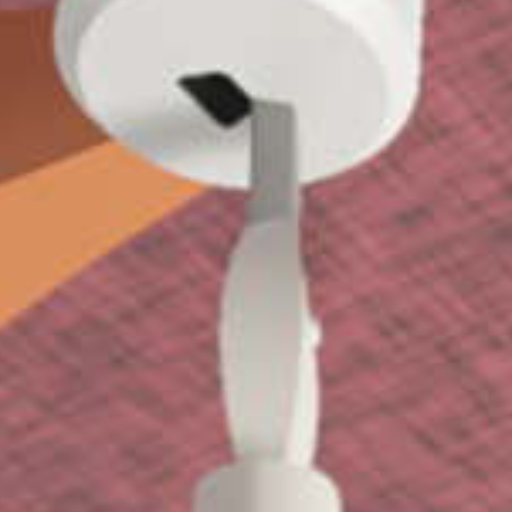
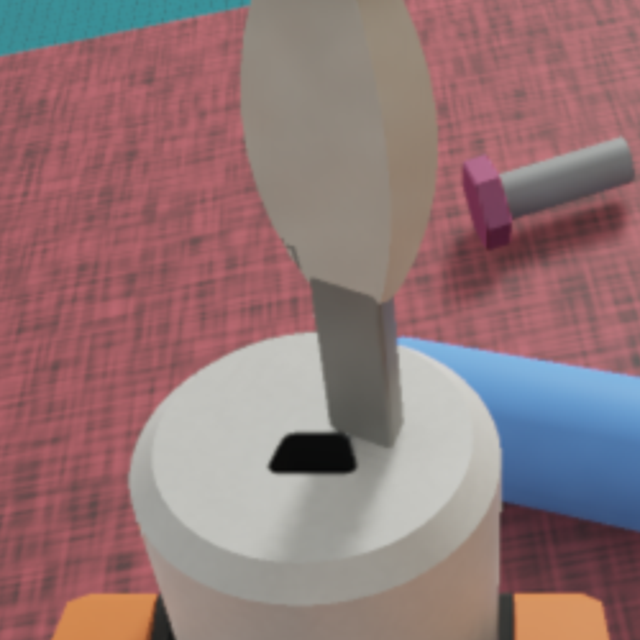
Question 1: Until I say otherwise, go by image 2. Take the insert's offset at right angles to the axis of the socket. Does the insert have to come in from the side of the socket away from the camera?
Yes

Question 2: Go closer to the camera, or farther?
Closer.

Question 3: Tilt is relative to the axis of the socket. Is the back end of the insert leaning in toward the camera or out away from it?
away

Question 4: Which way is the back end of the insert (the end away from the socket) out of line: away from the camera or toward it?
Away from the camera

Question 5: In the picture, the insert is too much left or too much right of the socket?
Too much right

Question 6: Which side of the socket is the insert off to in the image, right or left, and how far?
Right, 4.1 mm

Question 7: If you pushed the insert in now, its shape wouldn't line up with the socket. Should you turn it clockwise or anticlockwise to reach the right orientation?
Turn it anticlockwise.

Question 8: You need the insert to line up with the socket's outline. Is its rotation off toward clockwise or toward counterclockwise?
It's off toward clockwise.
